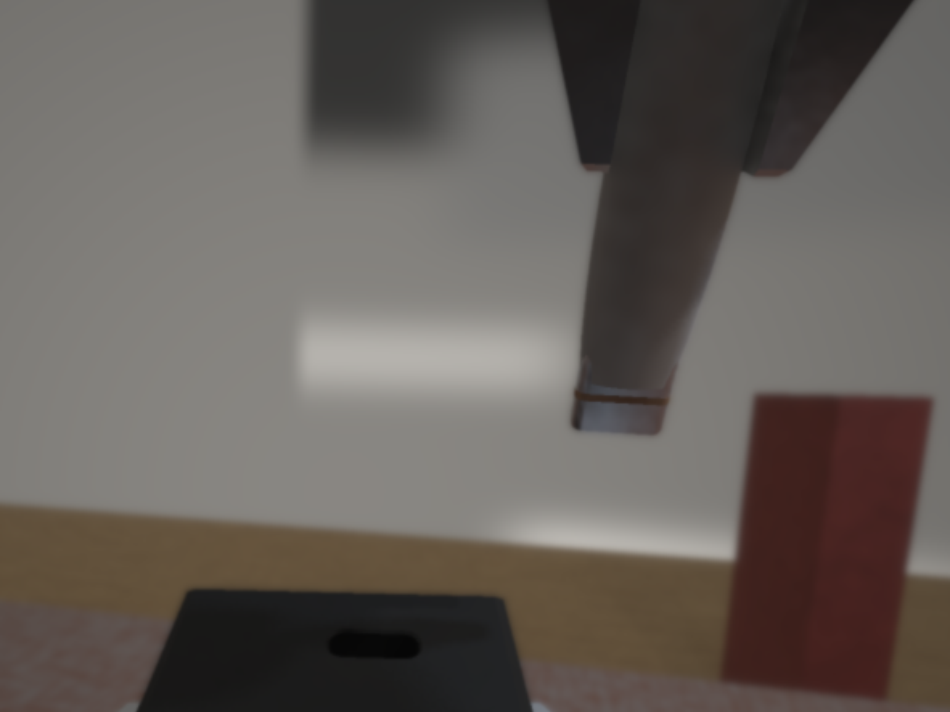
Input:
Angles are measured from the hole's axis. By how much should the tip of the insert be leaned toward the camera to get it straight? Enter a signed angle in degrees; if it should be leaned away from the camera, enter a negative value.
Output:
2°
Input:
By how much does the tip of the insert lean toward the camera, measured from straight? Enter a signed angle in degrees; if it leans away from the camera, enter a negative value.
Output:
-2°
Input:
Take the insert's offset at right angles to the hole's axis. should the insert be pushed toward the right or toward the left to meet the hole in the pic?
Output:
toward the left
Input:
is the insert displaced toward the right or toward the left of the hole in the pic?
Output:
toward the right
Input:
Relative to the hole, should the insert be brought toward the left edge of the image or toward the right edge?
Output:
It should be brought toward the left edge.
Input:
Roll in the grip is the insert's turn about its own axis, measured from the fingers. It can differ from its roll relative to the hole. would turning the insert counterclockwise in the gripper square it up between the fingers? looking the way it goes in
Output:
no
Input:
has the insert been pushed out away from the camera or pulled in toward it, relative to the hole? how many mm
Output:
pushed out away from the camera, 10.0 mm
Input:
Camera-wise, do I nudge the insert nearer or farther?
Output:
nearer
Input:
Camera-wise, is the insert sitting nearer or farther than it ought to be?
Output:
farther
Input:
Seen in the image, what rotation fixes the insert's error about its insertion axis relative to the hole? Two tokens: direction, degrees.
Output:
anticlockwise 5
